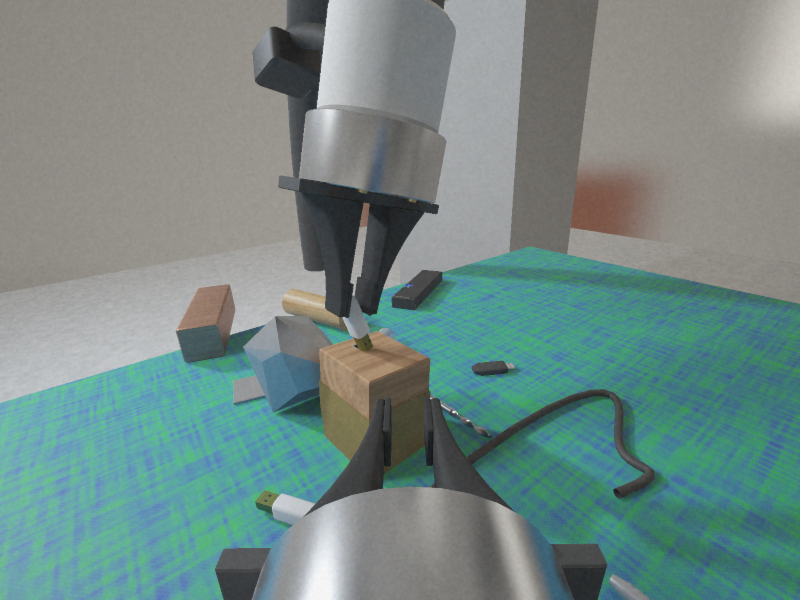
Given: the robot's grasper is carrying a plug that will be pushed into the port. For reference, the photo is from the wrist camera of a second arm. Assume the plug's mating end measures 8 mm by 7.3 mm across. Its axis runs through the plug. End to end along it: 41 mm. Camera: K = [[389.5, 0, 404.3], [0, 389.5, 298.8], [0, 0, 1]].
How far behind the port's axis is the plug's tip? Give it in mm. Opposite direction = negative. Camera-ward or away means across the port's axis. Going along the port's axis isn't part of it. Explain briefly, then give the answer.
Tip at (366,347), port at (361,346)
Gap along the axis ≈ 1.8 mm
Pushed straight in, it lands at (366,350)
Its miss has a component of 4.2 px toward the viewer
Scale that way ≈ 0.69 px/mm
Offset = 4.2 / 0.69 = 6.1 mm
So: -6.1
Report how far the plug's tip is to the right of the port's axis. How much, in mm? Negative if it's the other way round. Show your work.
Tip at (366,347), port at (361,346)
Gap along the axis ≈ 1.8 mm
Pushed straight in, it lands at (366,350)
Its miss has a component of 5.3 px to the right
Scale that way ≈ 1.56 px/mm
Offset = 5.3 / 1.56 = 3.4 mm
So: 3.4
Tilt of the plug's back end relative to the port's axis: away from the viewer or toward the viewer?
toward
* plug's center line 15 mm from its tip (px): (358,329)
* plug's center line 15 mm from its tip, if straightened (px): (366,325)
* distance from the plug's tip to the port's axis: 7.0 mm
